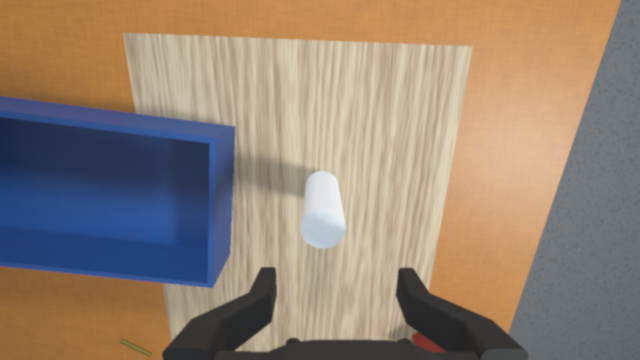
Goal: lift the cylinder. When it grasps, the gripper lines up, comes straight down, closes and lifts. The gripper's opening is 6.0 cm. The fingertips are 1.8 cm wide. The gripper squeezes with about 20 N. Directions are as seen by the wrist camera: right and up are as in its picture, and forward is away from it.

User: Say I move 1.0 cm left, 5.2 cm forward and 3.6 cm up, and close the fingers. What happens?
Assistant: It's held firmly, and lifts cleanly.

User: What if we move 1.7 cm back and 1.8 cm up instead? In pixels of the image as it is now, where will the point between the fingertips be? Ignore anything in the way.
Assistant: (339, 254)

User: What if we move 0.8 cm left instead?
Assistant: (321, 282)

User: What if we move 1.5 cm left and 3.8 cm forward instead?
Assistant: (309, 262)

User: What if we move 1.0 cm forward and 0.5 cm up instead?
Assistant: (335, 267)

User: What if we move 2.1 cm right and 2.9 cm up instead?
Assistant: (378, 224)

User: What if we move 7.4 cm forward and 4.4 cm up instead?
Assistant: (331, 190)

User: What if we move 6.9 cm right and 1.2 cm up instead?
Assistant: (474, 257)

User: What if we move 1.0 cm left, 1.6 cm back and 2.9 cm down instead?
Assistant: (315, 358)
